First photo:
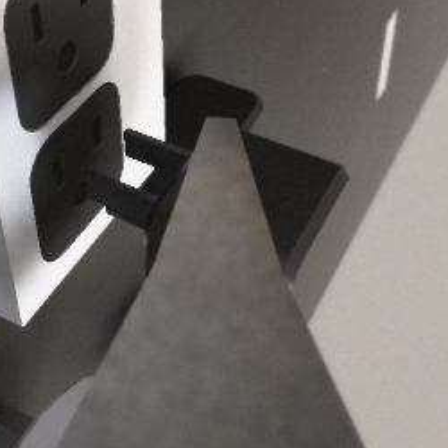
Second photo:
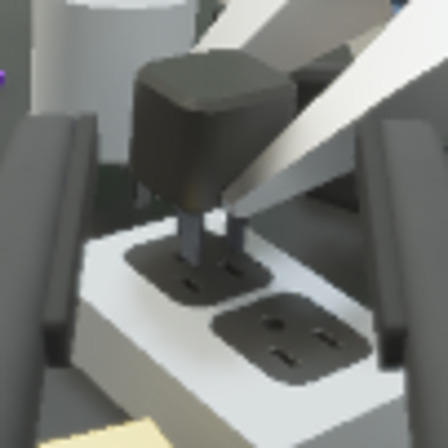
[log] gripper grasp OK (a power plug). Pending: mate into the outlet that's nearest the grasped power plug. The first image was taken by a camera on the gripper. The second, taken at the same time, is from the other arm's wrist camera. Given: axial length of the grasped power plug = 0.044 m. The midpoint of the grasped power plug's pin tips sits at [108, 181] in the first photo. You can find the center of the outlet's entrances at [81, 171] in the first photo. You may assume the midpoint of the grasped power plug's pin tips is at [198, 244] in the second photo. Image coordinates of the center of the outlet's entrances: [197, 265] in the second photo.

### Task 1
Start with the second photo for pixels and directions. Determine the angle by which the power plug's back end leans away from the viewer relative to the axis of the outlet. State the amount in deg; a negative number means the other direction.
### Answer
0
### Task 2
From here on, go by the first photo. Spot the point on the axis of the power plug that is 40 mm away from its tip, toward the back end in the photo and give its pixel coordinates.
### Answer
[300, 258]
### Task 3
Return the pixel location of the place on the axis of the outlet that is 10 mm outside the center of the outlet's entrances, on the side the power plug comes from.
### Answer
[125, 189]
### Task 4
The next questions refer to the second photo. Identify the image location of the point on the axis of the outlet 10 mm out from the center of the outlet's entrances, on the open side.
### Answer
[201, 229]
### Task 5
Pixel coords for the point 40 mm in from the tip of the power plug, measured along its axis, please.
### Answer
[215, 88]
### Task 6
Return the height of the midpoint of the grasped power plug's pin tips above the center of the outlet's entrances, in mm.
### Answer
6 mm
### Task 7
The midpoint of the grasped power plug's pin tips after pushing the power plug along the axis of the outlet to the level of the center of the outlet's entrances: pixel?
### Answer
[196, 266]
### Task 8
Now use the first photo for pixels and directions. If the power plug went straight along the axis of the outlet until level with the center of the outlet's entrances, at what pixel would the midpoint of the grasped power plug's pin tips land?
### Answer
[82, 170]
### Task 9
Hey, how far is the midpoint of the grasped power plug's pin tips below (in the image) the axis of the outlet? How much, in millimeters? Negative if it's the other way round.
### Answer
0
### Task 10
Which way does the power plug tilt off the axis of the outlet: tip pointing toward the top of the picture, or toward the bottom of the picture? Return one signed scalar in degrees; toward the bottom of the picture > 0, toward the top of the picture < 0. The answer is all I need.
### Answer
0
